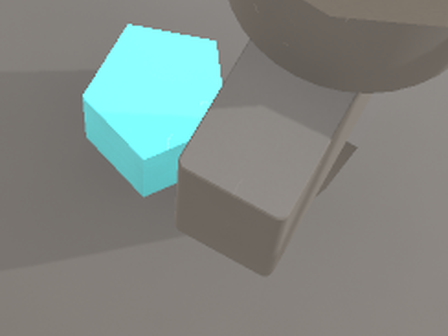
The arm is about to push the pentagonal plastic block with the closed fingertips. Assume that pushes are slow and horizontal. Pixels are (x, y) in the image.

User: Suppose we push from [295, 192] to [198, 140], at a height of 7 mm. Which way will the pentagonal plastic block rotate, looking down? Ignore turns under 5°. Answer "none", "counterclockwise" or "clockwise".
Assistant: none
